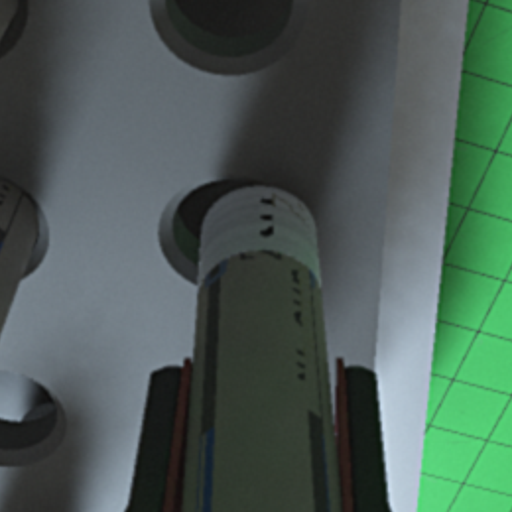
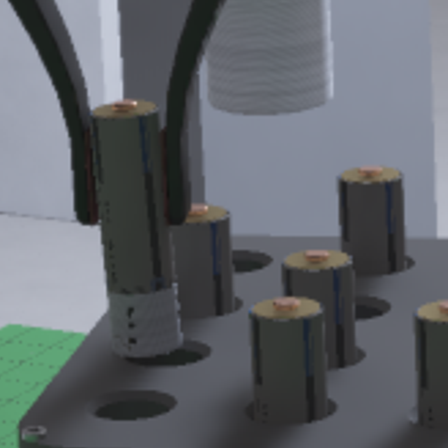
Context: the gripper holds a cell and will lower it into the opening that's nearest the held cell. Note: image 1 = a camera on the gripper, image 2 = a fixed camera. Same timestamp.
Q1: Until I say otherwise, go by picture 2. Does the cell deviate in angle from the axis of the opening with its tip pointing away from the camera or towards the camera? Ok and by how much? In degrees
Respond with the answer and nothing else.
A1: 1° towards
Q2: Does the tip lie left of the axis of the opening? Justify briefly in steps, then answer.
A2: Tip at (147,347), opening at (167,352)
Gap along the axis ≈ 1.7 mm
Pushed straight in, it lands at (147,355)
Its miss has a component of 20.1 px left
Scale that way ≈ 4.9 px/mm
Offset = 20.1 / 4.9 = 4.1 mm
Answer: yes
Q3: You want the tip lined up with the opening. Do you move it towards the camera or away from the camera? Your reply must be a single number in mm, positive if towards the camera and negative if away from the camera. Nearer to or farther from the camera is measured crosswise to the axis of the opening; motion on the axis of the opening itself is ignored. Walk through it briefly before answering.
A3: Picture 2: tip at (147,347), opening at (167,352)
Picture 1: tip at (258,232), opening at (229,235)
Let g be the gap along the axis, d the offset away from picture 2's camera, and s the offset to the right in picture 2
s ≈ -4.1 mm
In picture 2 it looks 1.4 mm out along the axis: 0.95 g + 0.31 d = 1.4
In picture 1 it looks -0.7 mm out along the axis: 0.58 g + 0.77 d + 0.26 s = -0.7
Solving: g = 1.7 mm, d = -0.8 mm
Answer: -0.8
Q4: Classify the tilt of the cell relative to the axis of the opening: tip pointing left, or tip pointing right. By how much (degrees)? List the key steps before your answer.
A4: Tip at (147,347)
50 mm back along its center line: (123,108)
If it were straight, that would be at (133,108)
The difference has a component of 9.2 px left
At about 5.0 px/mm, that's 9.2 / 5.0 = 1.8 mm
Its back end leans asin(1.8 / 50) = 2° that way, so its tip points right
Answer: 2° right
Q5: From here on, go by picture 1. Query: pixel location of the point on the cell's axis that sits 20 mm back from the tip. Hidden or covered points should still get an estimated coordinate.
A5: (260,340)
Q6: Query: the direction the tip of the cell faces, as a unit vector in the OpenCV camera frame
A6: [-0.04, -0.44, 0.90]
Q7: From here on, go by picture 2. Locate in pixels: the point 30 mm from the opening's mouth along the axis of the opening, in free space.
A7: (159,211)
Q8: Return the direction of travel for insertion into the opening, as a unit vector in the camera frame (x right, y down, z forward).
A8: [0.06, 0.96, 0.26]
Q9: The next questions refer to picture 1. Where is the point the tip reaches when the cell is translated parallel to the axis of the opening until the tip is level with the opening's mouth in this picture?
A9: (259,225)
